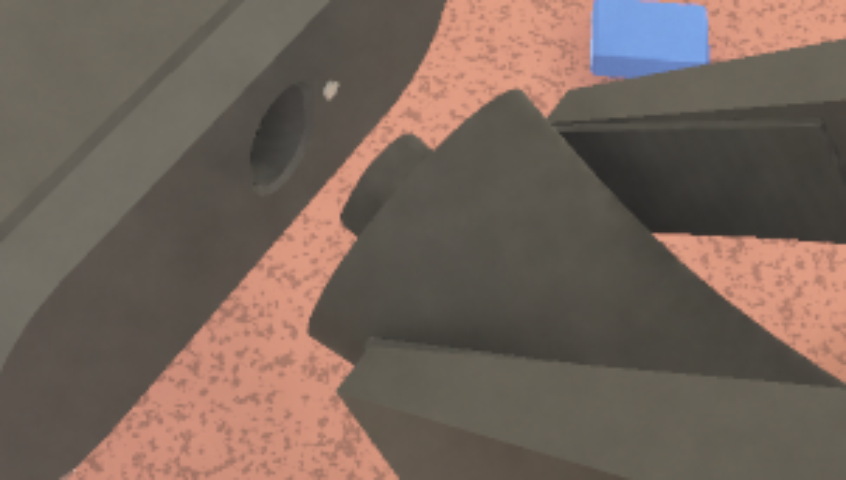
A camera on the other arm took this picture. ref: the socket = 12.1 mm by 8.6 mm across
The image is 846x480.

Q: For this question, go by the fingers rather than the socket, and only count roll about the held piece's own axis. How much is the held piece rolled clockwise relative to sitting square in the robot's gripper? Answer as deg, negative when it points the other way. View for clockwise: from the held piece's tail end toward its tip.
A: +16.4
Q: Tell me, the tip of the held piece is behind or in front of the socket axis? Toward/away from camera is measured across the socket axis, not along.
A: In front
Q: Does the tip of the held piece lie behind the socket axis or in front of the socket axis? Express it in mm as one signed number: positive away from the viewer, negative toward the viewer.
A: -3.3
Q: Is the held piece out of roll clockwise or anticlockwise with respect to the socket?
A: Clockwise
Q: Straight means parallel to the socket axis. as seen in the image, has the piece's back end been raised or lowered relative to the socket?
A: it's been lowered.
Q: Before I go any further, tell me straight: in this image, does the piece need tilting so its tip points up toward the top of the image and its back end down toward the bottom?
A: No
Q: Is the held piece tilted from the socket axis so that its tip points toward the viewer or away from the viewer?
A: Toward
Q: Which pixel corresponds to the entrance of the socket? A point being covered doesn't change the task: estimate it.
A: x=282, y=139
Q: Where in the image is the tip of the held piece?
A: x=375, y=176
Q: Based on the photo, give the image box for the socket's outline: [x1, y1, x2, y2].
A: [254, 87, 309, 190]
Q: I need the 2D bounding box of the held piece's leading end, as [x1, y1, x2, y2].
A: [340, 133, 410, 219]
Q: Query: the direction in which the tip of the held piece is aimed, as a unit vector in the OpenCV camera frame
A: [-0.73, -0.63, 0.28]
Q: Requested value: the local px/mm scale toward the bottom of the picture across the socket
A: 10.4
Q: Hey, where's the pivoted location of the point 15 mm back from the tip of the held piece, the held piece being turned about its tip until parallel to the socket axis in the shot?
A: x=516, y=253
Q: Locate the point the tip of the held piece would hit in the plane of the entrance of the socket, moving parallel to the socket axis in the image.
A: x=275, y=123
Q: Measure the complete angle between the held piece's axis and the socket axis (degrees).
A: 14.8
